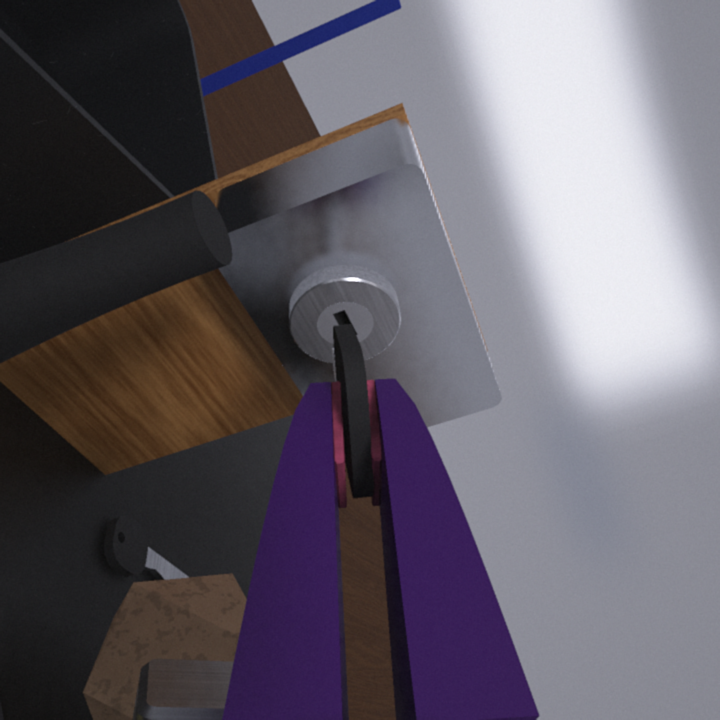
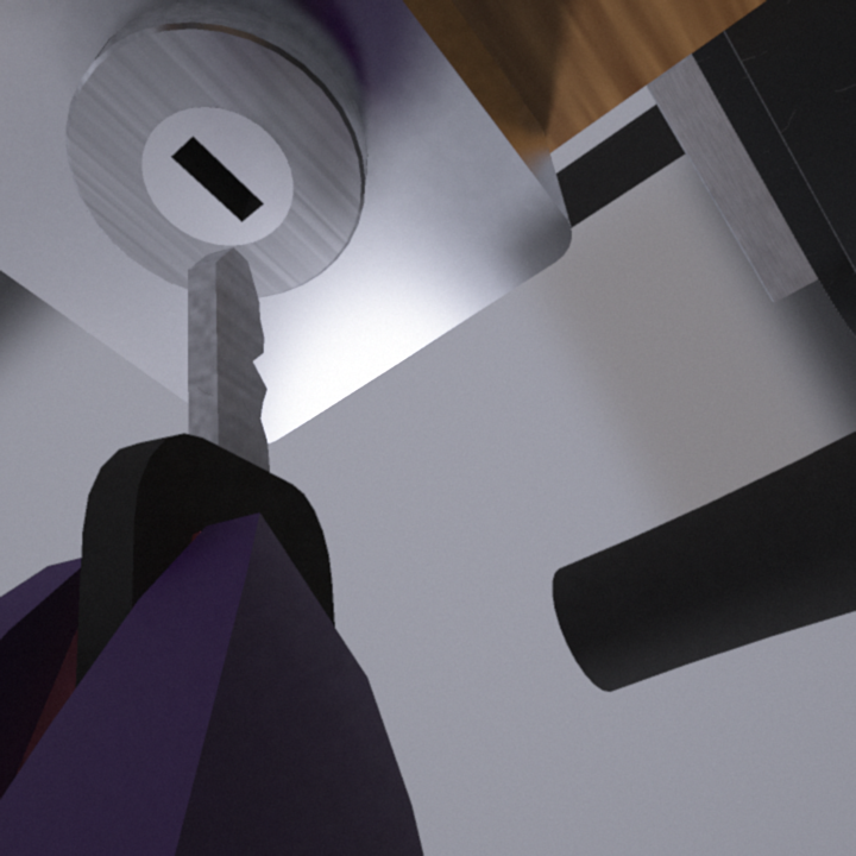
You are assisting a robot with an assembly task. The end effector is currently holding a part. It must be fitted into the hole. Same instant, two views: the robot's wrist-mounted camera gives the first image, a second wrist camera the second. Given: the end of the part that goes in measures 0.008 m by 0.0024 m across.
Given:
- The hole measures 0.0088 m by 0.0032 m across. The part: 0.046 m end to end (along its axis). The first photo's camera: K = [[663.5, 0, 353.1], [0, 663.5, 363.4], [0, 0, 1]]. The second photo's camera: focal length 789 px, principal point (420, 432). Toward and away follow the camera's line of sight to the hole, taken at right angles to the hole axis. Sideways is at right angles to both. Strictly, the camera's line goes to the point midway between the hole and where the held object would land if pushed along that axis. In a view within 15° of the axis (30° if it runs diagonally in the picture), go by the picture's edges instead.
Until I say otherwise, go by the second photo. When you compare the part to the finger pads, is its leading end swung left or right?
Right
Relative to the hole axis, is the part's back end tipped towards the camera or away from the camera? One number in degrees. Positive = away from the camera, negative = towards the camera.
21
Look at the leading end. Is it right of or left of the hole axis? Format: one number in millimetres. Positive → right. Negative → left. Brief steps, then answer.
Leading end at (227, 258), hole at (218, 180)
Gap along the axis ≈ 12.7 mm
Pushed straight in, it lands at (248, 183)
Its miss has a component of 29.7 px right
Scale that way ≈ 11.12 px/mm
Offset = 29.7 / 11.12 = 2.7 mm
Answer: 2.7
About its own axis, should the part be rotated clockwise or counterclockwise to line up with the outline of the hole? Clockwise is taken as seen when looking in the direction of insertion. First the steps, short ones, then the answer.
Across its leading end, its midline runs from (214, 261) to (240, 254)
Matched to the hole, that would run from (218, 263) to (237, 252)
So it's rolled about 20° clockwise
Answer: Counterclockwise
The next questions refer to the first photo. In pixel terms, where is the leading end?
(337, 356)
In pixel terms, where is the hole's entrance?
(345, 324)
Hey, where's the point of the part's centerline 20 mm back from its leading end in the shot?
(345, 385)
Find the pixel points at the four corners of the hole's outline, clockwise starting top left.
(332, 313), (344, 309), (357, 334), (346, 338)
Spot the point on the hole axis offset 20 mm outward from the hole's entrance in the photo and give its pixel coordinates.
(350, 381)
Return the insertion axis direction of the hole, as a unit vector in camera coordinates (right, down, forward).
[-0.07, -0.69, 0.72]
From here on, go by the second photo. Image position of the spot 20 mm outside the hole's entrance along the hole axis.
(175, 307)
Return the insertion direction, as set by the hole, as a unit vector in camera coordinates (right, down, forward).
[-0.02, -0.71, 0.70]
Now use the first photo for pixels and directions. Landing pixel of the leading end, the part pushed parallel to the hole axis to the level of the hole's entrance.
(334, 321)
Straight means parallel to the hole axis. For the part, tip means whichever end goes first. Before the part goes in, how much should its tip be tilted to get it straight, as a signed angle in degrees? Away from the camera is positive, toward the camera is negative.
-25°
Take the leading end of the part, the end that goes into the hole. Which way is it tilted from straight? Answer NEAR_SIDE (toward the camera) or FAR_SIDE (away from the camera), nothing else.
FAR_SIDE
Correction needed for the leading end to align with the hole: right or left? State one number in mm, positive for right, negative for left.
2.5
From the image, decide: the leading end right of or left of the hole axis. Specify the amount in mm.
2.5 mm left
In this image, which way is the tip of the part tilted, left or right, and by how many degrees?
Left, 4 degrees
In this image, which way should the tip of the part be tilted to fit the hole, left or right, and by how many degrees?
Right, 4 degrees
